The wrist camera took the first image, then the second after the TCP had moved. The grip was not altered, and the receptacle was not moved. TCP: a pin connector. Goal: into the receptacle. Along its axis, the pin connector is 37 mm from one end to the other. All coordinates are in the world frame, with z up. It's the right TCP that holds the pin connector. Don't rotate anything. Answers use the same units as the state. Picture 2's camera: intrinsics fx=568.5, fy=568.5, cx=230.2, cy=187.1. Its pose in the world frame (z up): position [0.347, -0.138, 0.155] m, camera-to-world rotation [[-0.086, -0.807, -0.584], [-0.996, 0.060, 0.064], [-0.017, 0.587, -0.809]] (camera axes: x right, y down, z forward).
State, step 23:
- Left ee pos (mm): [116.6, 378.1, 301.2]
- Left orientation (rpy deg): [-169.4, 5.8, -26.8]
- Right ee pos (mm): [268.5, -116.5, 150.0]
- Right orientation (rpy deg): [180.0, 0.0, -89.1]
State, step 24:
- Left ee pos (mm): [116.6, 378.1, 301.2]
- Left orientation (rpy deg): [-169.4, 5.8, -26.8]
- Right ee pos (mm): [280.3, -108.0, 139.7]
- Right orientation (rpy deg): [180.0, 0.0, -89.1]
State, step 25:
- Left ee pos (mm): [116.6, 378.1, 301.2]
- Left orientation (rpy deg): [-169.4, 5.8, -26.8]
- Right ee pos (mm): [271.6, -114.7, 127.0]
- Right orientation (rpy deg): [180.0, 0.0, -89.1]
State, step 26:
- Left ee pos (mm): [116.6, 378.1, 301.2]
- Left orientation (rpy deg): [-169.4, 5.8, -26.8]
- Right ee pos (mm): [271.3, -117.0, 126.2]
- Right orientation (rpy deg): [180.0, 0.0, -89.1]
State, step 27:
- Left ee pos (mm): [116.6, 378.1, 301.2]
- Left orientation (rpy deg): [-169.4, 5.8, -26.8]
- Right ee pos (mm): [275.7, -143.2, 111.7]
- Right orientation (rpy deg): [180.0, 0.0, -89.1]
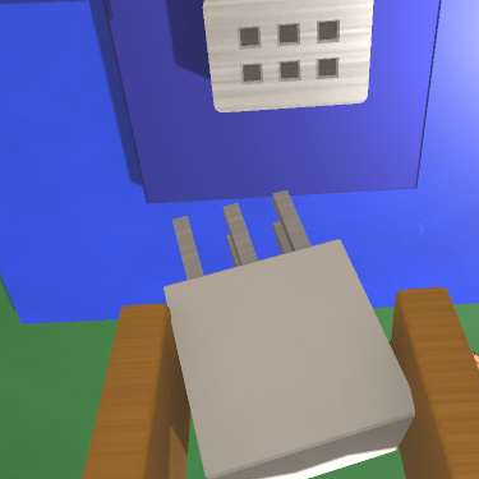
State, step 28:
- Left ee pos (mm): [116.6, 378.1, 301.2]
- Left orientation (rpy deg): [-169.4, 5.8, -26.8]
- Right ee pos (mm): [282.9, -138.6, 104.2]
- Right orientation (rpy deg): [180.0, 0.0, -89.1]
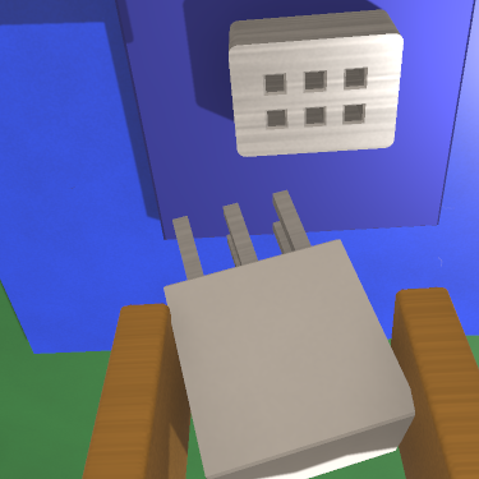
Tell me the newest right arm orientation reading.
[180.0, 0.0, -89.1]
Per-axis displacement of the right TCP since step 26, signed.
[11.6, -21.6, -22.0]
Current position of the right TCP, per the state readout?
[282.9, -138.6, 104.2]
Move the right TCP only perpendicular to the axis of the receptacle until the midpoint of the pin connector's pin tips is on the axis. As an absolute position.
[286.4, -155.3, 104.2]
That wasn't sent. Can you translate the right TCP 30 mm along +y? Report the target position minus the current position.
[0.0, 30.0, 0.0]
